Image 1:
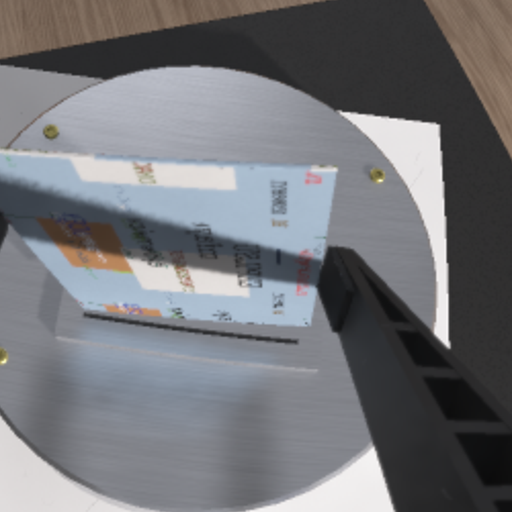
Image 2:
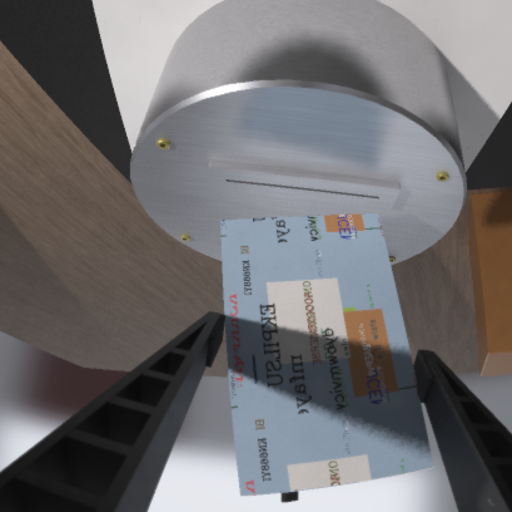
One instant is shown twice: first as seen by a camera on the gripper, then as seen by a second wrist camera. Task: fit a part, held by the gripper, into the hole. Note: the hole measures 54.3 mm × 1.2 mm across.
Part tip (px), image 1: (195, 317)
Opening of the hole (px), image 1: (191, 330)
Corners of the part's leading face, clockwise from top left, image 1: (90, 306), (304, 322), (304, 326), (89, 309)
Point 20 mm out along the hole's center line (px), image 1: (198, 306)
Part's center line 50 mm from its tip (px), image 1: (166, 248)
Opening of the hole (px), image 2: (303, 188)
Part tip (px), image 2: (301, 216)
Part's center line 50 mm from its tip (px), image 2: (322, 361)
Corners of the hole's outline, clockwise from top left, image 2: (229, 179), (376, 196), (375, 198), (229, 181)
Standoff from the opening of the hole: 11.3 mm
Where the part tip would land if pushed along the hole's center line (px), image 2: (303, 188)
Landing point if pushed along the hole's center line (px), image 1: (191, 330)

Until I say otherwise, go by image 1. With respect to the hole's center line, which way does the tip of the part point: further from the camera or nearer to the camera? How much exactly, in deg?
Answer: Further, 5.0°

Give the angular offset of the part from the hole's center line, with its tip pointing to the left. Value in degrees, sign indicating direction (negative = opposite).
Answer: -9.4

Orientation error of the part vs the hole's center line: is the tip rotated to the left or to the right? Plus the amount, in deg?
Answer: Right, 9.4°

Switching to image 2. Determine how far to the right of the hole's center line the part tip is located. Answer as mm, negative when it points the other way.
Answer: 0.0
